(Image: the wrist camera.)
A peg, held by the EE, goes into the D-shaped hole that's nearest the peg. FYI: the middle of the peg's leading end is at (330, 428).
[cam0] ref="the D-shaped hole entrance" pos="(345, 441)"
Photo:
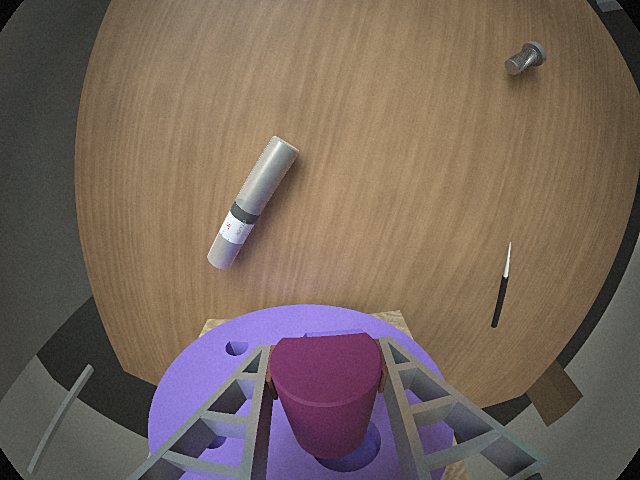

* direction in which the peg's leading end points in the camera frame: [0.05, 0.92, 0.38]
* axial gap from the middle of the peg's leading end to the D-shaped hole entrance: 10.5 mm
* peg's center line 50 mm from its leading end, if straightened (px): (326, 374)
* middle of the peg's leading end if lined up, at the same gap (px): (346, 434)
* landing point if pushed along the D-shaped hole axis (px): (330, 434)
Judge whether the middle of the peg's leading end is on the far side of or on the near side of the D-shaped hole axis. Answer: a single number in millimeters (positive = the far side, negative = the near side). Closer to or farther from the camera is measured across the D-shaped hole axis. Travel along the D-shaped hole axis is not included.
3.9
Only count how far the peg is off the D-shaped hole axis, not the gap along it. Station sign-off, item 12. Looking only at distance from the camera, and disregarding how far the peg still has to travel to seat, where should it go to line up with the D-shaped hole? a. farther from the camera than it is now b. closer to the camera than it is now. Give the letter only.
b
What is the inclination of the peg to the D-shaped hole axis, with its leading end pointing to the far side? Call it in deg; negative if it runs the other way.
0
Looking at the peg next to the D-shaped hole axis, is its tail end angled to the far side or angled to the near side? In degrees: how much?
0°
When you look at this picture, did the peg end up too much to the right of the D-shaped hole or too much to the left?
left
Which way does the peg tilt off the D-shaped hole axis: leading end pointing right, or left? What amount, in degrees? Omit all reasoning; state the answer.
0°
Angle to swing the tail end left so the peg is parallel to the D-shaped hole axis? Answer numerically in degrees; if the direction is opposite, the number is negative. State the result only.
0
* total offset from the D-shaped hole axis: 8.5 mm
